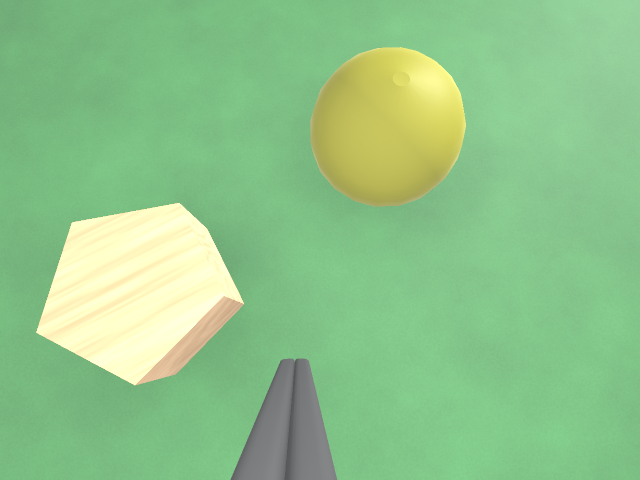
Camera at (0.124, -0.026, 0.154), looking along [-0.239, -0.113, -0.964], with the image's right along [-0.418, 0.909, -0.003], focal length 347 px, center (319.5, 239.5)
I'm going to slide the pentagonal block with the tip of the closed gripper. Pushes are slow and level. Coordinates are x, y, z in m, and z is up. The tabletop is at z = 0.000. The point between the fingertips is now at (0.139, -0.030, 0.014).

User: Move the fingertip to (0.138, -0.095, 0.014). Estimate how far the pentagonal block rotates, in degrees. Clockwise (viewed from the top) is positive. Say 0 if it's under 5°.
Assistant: 0
